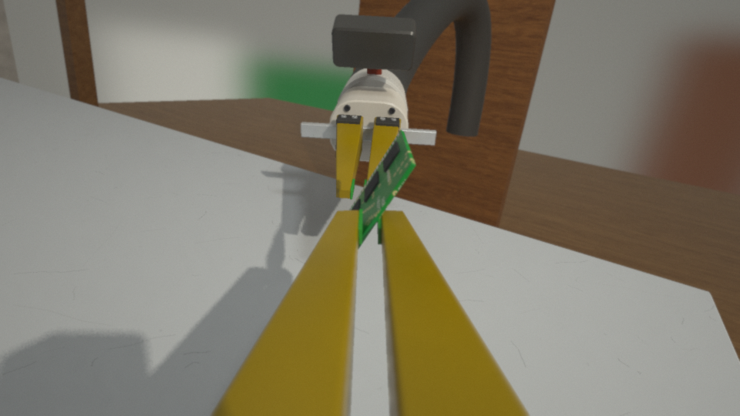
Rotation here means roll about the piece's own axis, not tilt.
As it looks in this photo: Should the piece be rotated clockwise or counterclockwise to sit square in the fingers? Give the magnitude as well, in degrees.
31.3° counterclockwise
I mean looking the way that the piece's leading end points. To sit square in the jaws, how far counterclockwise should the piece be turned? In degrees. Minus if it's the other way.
+31.3
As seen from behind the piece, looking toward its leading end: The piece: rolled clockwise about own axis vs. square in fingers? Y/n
yes
